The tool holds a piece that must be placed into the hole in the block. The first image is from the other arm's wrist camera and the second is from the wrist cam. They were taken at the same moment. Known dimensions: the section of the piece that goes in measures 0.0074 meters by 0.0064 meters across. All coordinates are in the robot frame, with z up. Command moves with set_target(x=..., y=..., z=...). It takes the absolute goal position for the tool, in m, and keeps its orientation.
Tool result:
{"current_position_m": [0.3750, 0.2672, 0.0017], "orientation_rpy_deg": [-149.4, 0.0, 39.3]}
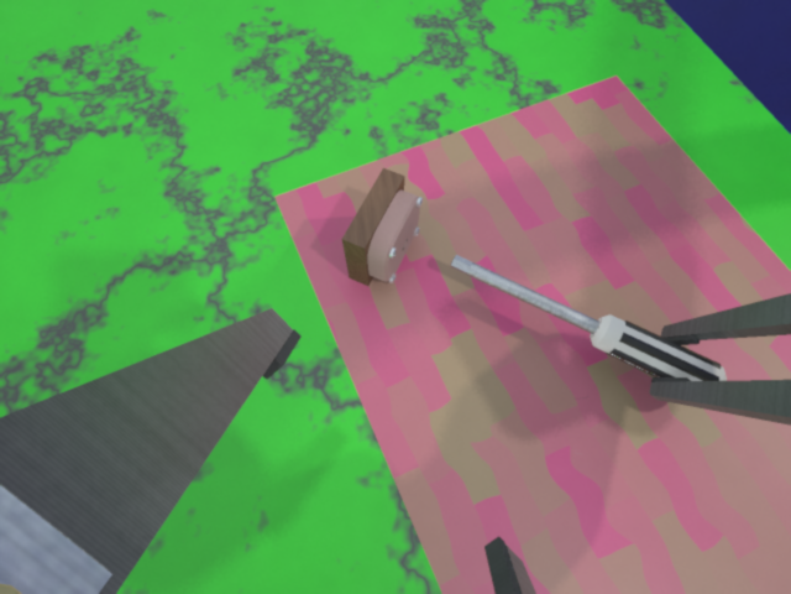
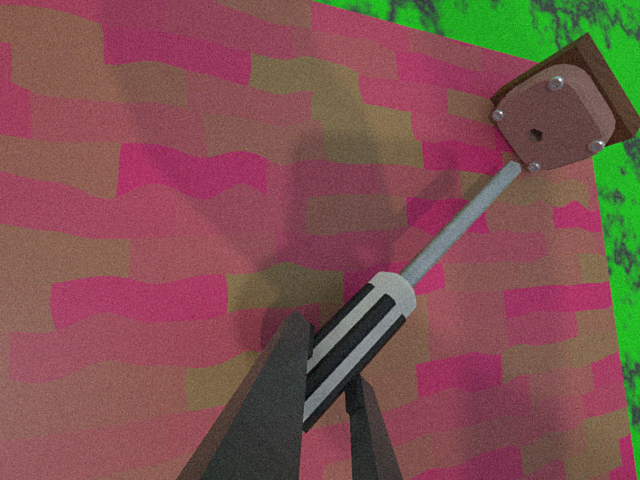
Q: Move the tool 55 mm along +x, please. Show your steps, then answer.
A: Now at [0.3750, 0.2672, 0.0017]
Move by [0.0550, 0.0000, 0.0000]
x: 0.3750 + 0.0550 = 0.4300
y: 0.2672 + 0.0000 = 0.2672
z: 0.0017 + 0.0000 = 0.0017
Answer: set_target(x=0.4300, y=0.2672, z=0.0017)
